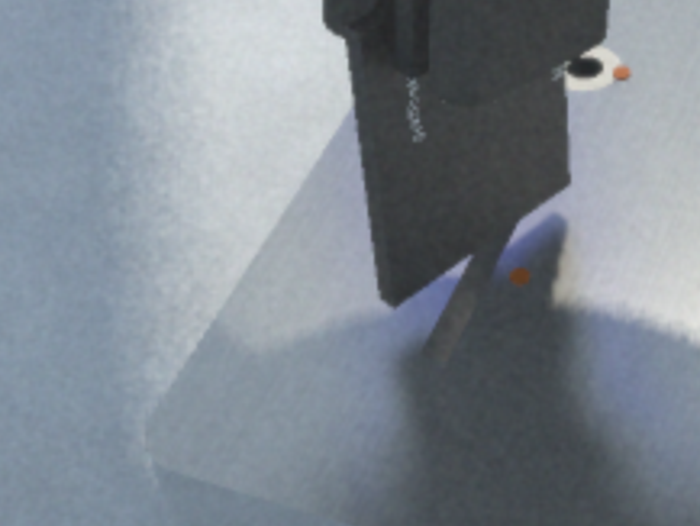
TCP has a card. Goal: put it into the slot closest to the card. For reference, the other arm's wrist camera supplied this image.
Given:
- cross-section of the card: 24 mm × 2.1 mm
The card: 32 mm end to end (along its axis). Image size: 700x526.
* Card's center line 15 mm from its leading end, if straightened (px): (464, 125)
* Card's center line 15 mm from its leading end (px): (467, 121)
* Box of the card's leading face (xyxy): [379, 177, 570, 310]
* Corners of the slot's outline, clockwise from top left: (510, 183), (535, 189), (446, 362), (418, 355)
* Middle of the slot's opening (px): (479, 268)
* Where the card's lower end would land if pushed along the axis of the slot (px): (480, 267)
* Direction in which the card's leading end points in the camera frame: [0.12, 0.80, 0.59]

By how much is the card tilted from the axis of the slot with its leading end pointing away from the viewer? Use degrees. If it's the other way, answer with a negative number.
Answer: -2

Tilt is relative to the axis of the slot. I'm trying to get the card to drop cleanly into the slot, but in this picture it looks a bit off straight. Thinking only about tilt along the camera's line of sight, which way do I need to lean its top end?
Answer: Toward the camera
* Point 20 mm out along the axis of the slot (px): (462, 115)
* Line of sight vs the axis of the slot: 45°

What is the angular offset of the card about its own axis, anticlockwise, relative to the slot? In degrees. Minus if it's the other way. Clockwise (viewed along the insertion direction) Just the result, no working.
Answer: -24

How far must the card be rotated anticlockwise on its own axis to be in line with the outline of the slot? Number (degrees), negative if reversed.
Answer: 24
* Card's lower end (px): (477, 241)
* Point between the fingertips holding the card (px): (463, 28)
